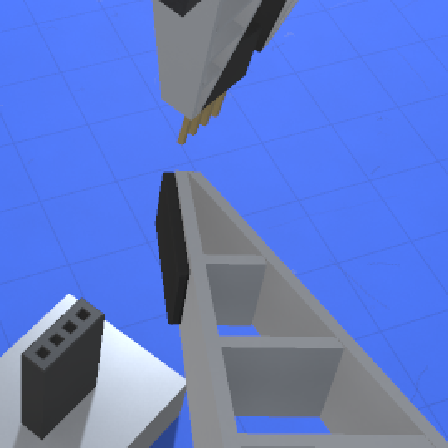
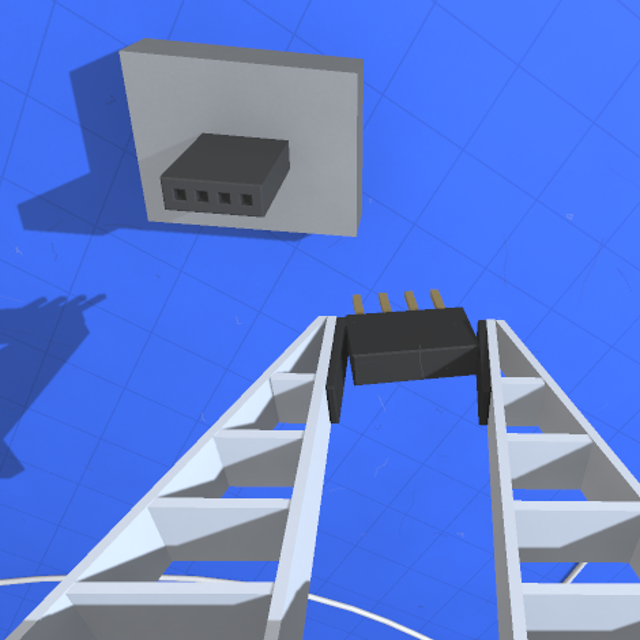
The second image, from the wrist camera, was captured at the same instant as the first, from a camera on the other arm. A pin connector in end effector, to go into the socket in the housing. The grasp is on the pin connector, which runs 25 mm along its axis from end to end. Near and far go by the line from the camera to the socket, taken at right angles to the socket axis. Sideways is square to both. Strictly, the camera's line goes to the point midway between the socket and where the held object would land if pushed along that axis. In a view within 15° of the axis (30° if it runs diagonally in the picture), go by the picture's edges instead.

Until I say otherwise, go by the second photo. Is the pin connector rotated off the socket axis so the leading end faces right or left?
Left
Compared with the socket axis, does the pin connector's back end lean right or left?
Right
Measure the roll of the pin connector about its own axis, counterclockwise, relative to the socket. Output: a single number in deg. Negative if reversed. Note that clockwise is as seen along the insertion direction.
3
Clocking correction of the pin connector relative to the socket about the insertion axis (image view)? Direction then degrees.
CW 3 deg
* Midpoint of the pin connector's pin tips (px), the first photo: (198, 128)
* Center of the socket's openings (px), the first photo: (63, 333)
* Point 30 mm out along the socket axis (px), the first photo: (67, 262)
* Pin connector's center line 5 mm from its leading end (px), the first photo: (203, 111)
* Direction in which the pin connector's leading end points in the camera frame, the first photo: [-0.16, 0.66, 0.73]
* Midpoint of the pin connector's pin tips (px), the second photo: (395, 295)
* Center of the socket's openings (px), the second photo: (212, 198)
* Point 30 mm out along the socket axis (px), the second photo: (174, 249)
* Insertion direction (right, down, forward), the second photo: [-0.03, -0.59, 0.81]
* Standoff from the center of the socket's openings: 40.0 mm
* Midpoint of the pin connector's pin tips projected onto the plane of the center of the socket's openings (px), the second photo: (403, 219)
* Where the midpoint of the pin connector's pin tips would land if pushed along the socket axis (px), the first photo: (177, 232)
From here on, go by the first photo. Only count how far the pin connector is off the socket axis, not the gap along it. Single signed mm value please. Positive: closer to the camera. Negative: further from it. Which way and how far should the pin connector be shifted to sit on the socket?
36.7
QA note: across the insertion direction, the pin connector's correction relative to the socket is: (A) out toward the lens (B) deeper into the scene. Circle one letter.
A
